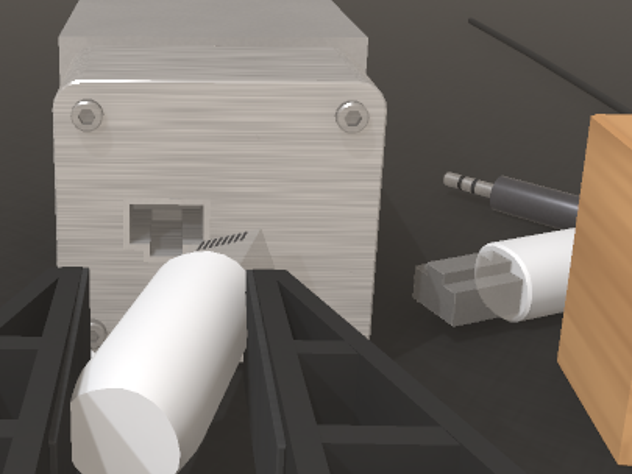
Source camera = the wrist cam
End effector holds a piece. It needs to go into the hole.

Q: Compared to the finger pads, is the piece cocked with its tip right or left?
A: Right
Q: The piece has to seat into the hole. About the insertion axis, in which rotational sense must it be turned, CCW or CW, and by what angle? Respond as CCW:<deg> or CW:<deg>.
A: CW:20.8
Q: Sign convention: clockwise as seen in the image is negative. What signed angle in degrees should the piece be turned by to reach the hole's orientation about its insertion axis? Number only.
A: -20.8
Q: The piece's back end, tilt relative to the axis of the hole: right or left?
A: Left
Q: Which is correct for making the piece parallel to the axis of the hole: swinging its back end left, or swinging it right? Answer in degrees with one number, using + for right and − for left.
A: 17.4
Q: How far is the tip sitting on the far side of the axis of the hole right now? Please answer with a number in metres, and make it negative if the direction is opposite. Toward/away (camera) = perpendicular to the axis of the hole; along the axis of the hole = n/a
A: 0.0017
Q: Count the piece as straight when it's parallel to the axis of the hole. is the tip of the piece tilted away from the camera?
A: yes
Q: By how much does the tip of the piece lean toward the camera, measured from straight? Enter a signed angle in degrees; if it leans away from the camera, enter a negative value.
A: -2.2°
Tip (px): (232, 255)
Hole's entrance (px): (166, 224)
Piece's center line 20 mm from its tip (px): (196, 314)
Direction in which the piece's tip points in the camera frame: [0.33, -0.25, 0.91]
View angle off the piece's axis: 27.4 deg
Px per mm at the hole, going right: 6.2
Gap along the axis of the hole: 0.0095 m
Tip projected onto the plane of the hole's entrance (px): (228, 230)
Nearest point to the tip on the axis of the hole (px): (166, 249)
